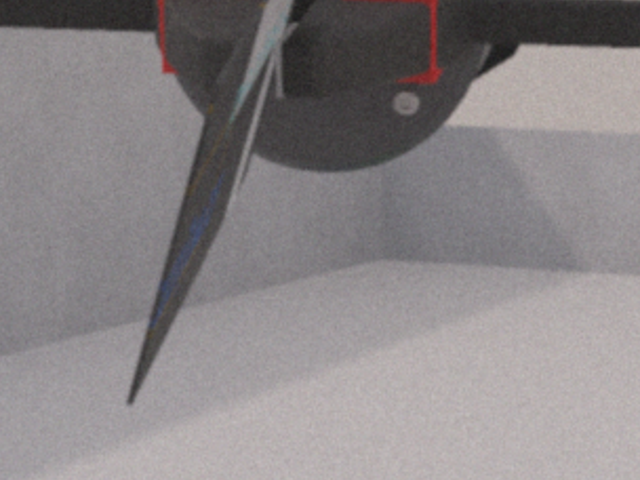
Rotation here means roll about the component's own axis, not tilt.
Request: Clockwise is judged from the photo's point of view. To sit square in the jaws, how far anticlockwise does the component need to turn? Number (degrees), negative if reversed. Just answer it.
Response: +18.2
